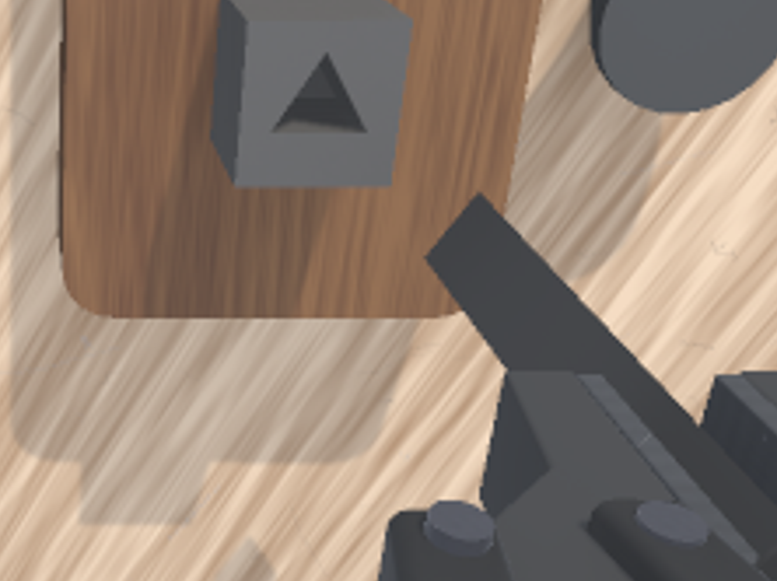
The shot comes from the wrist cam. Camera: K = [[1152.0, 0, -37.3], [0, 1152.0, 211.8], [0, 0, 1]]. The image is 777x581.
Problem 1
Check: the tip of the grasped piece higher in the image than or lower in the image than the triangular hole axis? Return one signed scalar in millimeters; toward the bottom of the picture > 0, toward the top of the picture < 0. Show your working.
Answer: Tip at (469, 235), triangular hole at (321, 106)
Gap along the axis ≈ 0.3 mm
Pushed straight in, it lands at (468, 234)
Its miss has a component of 127.4 px toward the bottom of the picture
Scale that way ≈ 7.43 px/mm
Offset = 127.4 / 7.43 = 17.1 mm
Answer: 17.1

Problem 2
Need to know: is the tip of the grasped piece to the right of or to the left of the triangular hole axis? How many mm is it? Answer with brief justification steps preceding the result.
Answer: Tip at (469, 235), triangular hole at (321, 106)
Gap along the axis ≈ 0.3 mm
Pushed straight in, it lands at (468, 234)
Its miss has a component of 167.0 px right
Scale that way ≈ 7.92 px/mm
Offset = 167.0 / 7.92 = 21.1 mm
Answer: Right, 21.1 mm

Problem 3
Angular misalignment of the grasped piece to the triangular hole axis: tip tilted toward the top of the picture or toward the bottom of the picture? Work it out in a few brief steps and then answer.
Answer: Tip at (469, 235)
30 mm back along its center line: (573, 357)
If it were straight, that would be at (574, 347)
The difference has a component of 9.9 px toward the bottom of the picture
At about 8.49 px/mm, that's 9.9 / 8.49 = 1.2 mm
Its back end leans asin(1.2 / 30) = 2° that way, so its tip points toward the top of the picture
Answer: Up

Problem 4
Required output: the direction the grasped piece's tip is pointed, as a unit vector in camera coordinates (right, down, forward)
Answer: [0.03, -0.42, 0.91]

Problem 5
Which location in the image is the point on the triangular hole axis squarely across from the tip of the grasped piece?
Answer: (321, 106)
